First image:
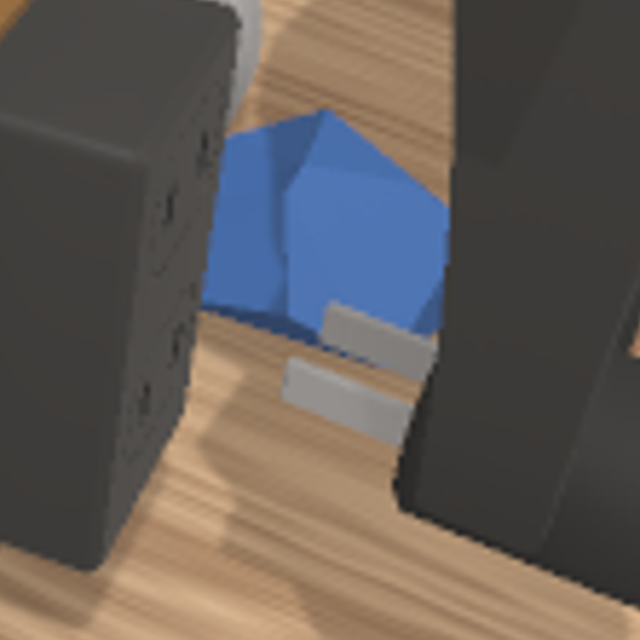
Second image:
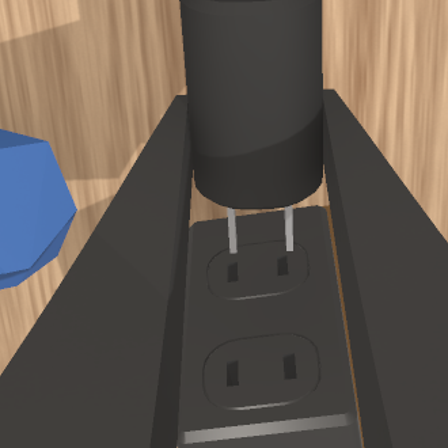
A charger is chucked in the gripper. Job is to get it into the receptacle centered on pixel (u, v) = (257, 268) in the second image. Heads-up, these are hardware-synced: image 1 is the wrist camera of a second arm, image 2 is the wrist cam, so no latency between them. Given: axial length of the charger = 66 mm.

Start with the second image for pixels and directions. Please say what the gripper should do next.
Swing the charger's tail end 7° left, pivoting on its tip. Move the charger 2.0 mm left and 16.2 mm away from the camera. Then push it straight in.
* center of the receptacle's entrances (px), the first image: x=160, y=373
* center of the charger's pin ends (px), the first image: x=304, y=348
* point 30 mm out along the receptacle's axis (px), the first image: x=366, y=439
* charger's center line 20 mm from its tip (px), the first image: x=445, y=405
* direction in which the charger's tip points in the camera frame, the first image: [-0.85, -0.34, 0.40]
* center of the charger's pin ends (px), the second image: x=261, y=244
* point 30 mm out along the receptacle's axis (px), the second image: x=237, y=170
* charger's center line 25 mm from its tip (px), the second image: x=257, y=151
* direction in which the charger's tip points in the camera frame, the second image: [0.06, 0.89, 0.45]
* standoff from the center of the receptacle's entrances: 19.7 mm
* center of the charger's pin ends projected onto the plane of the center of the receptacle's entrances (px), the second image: x=274, y=310
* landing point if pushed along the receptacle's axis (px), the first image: x=163, y=303
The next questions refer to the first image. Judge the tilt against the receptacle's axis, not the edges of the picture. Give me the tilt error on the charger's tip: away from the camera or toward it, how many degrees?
Away from the camera, 5°
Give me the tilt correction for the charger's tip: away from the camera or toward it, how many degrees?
Toward the camera, 5°
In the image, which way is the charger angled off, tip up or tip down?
Tip up
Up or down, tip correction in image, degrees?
Down 5°
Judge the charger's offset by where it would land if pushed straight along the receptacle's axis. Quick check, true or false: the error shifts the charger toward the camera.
True
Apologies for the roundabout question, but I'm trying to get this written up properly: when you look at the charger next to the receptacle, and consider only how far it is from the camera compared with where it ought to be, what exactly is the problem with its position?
It's too close to the camera
